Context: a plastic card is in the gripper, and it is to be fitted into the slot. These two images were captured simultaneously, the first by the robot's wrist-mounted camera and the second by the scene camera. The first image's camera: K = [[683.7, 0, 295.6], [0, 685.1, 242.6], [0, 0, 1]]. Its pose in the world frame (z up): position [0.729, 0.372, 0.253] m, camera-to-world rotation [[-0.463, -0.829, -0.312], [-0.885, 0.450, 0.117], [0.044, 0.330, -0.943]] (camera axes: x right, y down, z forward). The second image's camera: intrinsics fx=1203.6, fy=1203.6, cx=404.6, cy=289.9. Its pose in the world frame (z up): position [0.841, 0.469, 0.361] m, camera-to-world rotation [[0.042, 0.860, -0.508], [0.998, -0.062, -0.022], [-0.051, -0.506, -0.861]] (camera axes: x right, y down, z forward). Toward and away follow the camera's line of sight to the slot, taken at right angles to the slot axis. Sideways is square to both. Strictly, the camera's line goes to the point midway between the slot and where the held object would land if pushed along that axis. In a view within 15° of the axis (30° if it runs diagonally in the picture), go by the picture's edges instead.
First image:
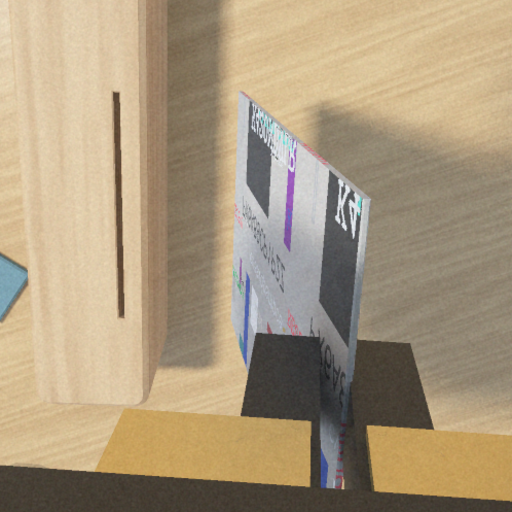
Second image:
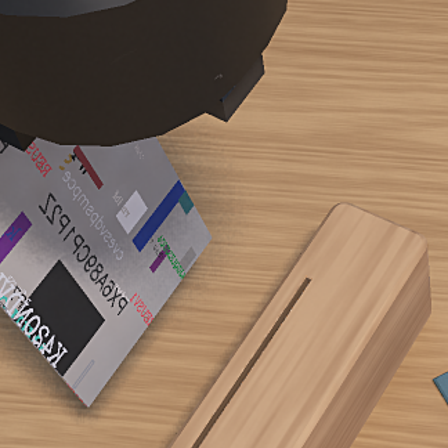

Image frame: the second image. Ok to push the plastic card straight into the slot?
Not yet. Swing the plastic card's back end 6.3° right and 8.2° towards the camera, pivoting on its tip. Move the plastic card 18.3 mm right and 20.3 mm towards the camera. Then guide it straight in.
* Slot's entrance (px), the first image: [118, 211]
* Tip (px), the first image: [236, 211]
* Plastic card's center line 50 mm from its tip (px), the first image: [280, 300]
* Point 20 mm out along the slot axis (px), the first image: [99, 239]
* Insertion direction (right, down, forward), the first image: [-0.04, -0.33, 0.94]
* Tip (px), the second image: [151, 319]
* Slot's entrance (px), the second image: [251, 362]
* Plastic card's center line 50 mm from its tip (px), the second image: [64, 192]
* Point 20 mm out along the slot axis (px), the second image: [237, 323]
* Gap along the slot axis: 3.5 mm
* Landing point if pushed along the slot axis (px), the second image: [155, 326]
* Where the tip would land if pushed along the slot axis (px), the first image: [237, 206]
